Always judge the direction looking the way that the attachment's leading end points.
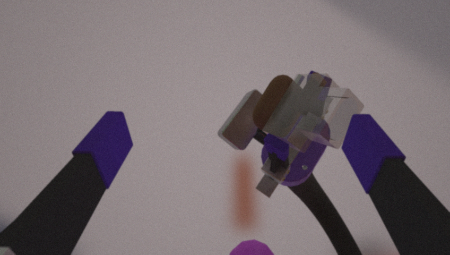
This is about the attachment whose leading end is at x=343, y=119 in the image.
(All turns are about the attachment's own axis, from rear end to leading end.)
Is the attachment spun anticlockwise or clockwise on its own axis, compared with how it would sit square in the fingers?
clockwise
